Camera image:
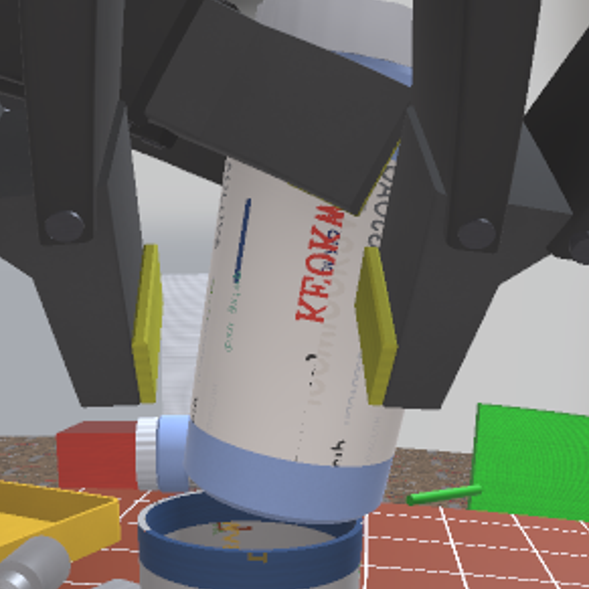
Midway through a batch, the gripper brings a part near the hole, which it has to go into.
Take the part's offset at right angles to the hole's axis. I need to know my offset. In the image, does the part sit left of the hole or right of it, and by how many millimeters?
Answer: Right of it, 8 mm
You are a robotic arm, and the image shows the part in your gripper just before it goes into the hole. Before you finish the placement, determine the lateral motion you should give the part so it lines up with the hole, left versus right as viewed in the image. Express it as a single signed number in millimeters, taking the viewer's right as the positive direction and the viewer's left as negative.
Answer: -8 mm
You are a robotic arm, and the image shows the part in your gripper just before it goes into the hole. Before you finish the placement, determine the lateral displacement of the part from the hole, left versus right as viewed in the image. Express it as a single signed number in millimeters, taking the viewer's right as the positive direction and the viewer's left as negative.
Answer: +8 mm
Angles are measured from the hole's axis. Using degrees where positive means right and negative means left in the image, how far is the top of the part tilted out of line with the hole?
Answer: 9°
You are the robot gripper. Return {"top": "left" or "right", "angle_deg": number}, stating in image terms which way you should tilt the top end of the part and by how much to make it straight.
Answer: {"top": "left", "angle_deg": 9}
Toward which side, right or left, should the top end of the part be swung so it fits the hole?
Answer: left
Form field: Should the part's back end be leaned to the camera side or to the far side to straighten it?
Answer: The back end should be leaned 8° to the far side.
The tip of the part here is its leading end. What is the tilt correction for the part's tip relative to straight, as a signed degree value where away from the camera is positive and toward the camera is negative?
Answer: -8°
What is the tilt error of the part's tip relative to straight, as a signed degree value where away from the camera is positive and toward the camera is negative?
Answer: +8°
